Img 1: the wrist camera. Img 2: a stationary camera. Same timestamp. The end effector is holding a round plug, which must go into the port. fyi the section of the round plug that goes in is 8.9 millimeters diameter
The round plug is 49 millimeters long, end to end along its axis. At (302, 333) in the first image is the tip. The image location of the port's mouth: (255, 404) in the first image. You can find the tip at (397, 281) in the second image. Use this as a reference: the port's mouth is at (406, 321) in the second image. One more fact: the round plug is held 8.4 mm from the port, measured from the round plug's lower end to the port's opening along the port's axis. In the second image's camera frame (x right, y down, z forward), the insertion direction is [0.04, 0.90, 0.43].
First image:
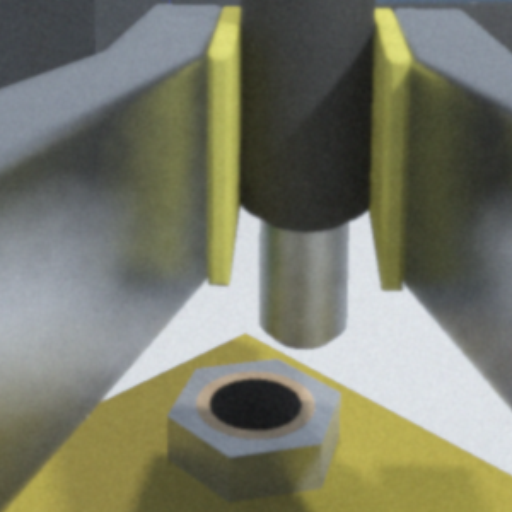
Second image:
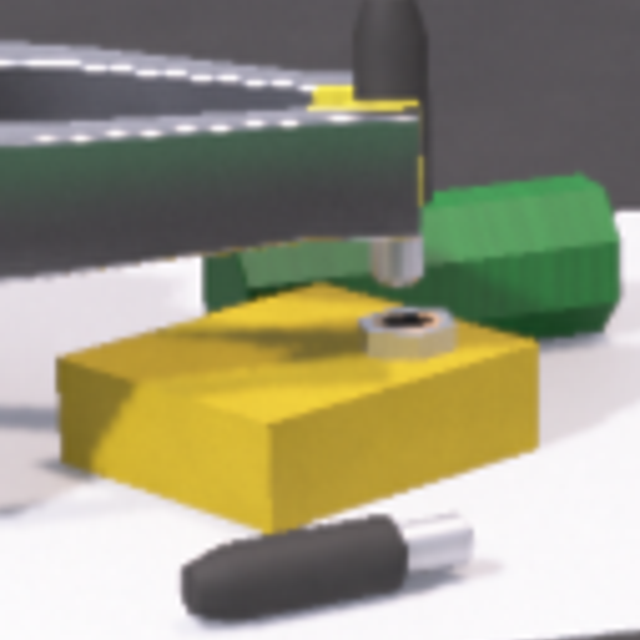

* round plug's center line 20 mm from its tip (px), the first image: (305, 141)
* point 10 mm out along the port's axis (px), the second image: (405, 265)
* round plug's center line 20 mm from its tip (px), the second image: (394, 166)
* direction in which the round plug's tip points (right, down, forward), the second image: [0.05, 0.90, 0.43]
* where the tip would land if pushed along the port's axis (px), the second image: (398, 328)
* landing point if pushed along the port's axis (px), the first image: (301, 412)

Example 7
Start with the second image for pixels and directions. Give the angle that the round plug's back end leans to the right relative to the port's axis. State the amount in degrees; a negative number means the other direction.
-1

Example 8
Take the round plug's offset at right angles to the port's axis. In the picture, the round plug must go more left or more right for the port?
More right

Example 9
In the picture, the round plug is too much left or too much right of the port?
Too much left

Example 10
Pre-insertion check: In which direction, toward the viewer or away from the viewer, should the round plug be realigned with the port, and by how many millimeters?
Away from the viewer, 5 mm

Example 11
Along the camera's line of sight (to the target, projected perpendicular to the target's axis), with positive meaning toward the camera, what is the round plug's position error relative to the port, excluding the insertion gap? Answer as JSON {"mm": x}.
{"mm": 5}
